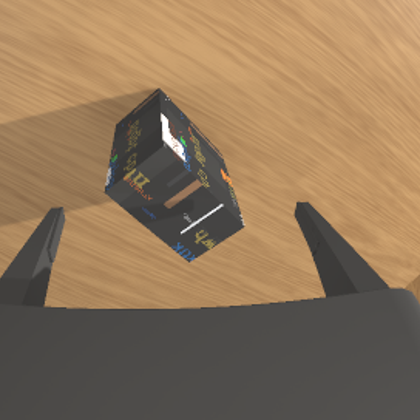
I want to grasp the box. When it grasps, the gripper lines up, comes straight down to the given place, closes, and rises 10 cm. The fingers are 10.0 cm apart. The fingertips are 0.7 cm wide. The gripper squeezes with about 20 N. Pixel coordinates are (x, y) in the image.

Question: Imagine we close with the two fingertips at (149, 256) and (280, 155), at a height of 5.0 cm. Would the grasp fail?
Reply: No
